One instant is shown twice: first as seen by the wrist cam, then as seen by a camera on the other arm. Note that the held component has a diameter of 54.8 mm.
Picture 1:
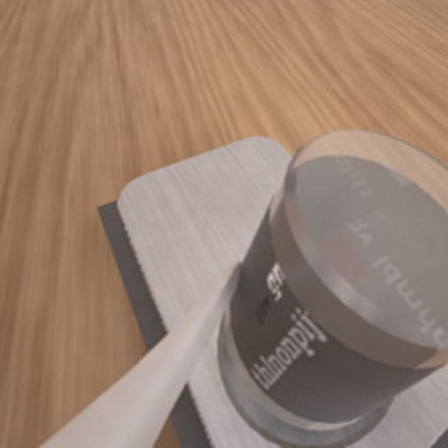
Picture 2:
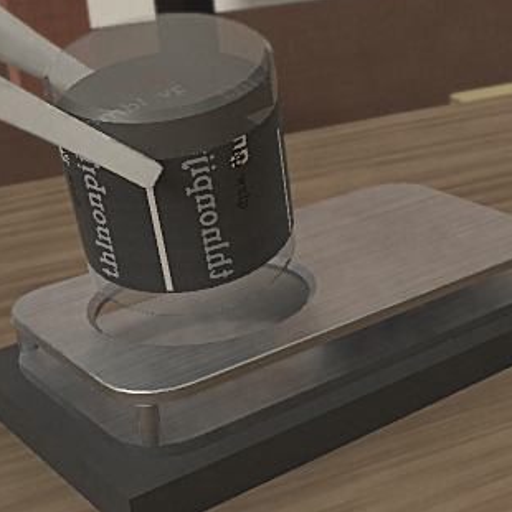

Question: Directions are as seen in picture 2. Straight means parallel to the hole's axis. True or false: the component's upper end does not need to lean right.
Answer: false
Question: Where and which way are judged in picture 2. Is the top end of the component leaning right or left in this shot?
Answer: Left.
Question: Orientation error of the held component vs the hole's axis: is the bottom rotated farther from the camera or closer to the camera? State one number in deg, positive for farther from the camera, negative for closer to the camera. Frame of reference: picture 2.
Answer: 15
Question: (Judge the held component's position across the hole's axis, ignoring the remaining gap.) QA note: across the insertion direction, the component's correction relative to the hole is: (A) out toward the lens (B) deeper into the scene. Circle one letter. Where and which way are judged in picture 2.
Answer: A
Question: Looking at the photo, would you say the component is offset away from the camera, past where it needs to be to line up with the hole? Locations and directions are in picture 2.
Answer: Yes
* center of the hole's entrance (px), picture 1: (310, 334)
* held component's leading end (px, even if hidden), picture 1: (309, 322)
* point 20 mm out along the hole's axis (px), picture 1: (317, 305)
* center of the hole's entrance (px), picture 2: (203, 294)
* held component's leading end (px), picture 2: (195, 255)
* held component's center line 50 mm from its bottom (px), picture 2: (165, 95)
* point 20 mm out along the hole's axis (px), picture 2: (195, 226)
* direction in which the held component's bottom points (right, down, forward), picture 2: [0.01, 0.82, 0.57]
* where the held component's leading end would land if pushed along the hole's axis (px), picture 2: (199, 293)
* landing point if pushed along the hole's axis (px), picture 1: (306, 337)
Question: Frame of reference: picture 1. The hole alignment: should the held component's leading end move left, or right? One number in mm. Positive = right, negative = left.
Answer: 1.1
